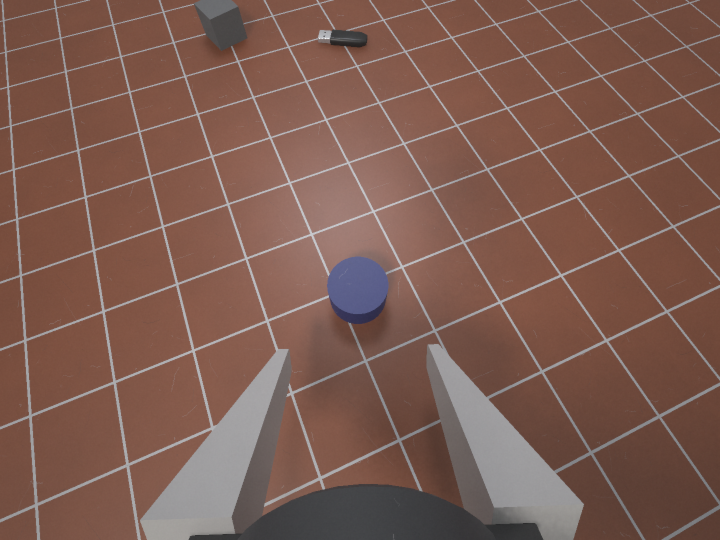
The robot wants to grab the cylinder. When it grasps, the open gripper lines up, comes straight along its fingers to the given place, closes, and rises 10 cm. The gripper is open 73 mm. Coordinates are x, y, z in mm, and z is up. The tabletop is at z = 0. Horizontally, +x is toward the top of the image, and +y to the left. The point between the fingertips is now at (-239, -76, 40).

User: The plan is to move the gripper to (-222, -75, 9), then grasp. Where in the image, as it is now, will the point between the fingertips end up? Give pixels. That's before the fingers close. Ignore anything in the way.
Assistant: (357, 338)

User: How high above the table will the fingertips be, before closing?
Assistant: 9 mm

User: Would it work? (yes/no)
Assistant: no
